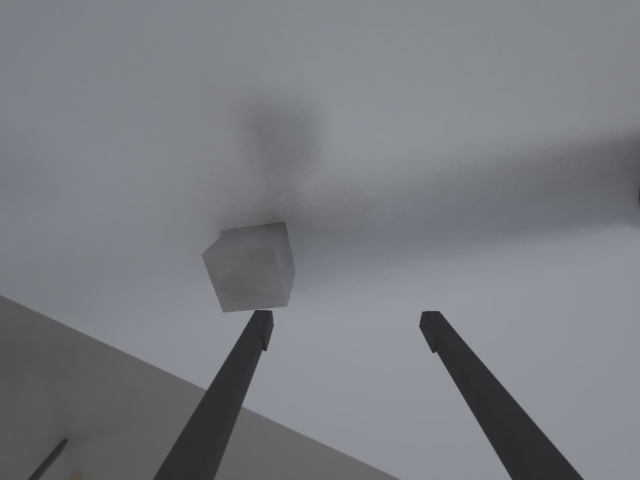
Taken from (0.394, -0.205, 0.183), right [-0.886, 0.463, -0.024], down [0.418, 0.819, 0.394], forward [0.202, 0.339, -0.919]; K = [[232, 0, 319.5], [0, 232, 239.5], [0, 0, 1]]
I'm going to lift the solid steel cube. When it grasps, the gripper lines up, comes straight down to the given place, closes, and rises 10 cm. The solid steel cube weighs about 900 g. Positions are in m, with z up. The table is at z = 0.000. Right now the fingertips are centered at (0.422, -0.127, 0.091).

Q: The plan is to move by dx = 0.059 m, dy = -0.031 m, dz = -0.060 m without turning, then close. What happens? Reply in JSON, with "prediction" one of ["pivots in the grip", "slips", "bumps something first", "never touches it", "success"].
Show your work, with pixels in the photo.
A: Open fingertips: (201, 260) and (299, 261)
Their height above the table: 0.031 m
Way in: clear.
The fingers overlap it by 0.017 m from their tips.
Width at the pads: 0.050 m
Once gripped, the pads press on it about 5° from head-on.
Weight: about 900 g
Center of mass: (256, 264), 0.007 m horizontally from the middle of where it's gripped
The pads can hold that.
Answer: {"prediction": "success"}

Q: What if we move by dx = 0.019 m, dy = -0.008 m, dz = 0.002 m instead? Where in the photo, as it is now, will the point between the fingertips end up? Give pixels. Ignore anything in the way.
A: (305, 322)

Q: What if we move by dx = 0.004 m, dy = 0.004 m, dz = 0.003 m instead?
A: (343, 330)

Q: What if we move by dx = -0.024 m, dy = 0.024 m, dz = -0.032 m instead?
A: (391, 296)

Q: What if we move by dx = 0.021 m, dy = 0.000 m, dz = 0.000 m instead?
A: (309, 332)
